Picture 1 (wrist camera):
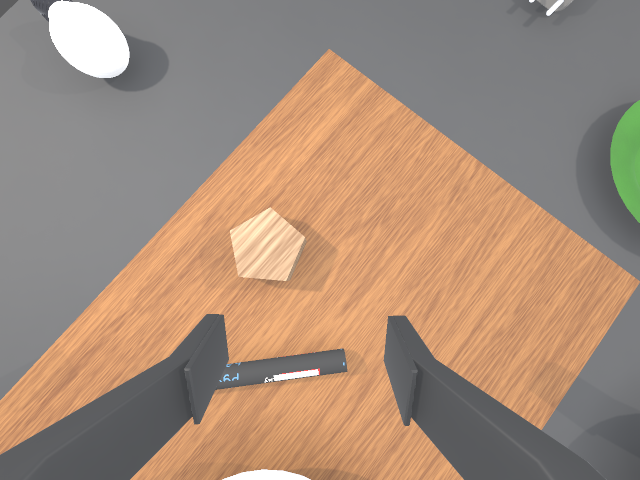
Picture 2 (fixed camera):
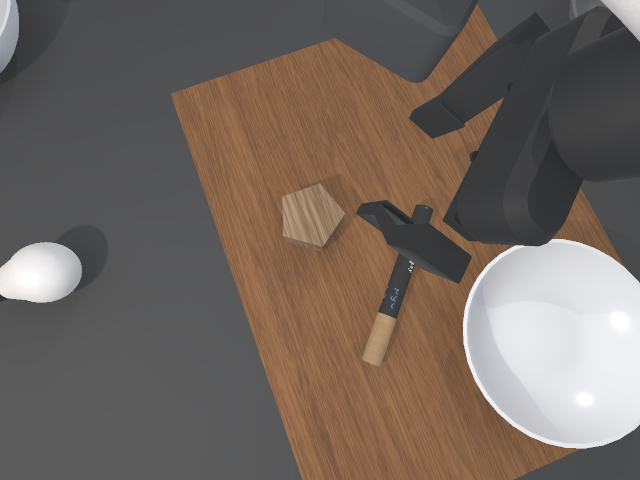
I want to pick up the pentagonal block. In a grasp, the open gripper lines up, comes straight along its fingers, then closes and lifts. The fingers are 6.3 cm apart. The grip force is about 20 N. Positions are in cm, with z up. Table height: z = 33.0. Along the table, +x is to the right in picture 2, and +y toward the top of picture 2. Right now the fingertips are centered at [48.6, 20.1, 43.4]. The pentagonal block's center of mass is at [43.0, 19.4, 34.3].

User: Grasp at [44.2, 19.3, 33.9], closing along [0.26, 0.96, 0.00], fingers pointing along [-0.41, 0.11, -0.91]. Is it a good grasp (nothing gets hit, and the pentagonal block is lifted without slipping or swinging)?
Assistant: Yes.
